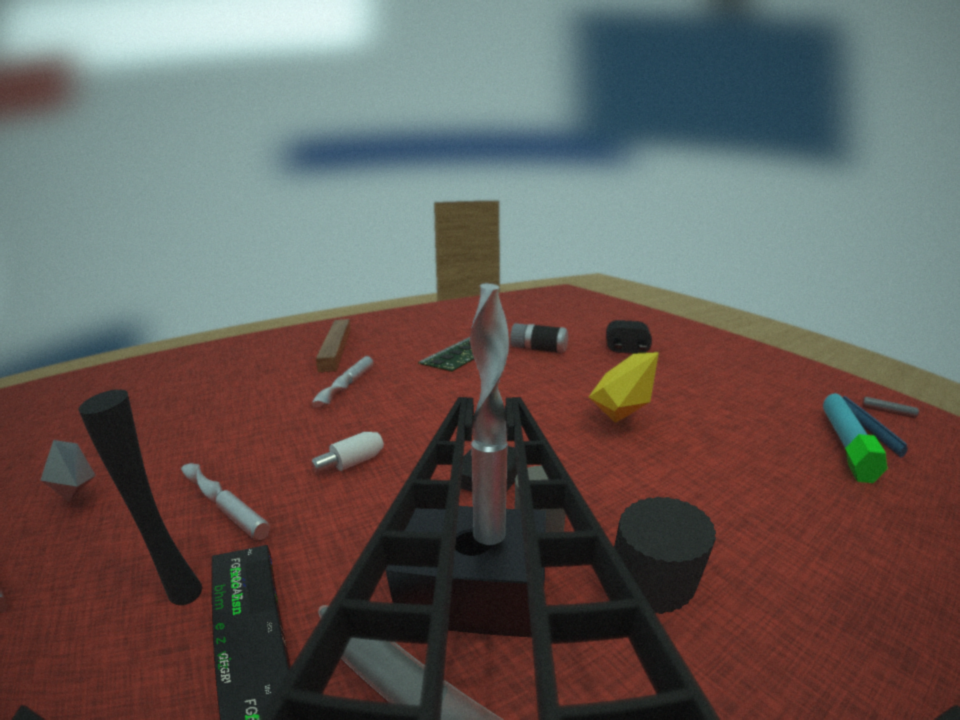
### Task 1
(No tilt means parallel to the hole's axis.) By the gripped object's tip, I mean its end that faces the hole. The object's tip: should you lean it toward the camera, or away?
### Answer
away
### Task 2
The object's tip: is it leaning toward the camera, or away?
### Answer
toward
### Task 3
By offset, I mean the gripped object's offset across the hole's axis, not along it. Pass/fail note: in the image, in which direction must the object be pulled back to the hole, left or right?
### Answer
Left
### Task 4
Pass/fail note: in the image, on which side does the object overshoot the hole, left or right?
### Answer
Right
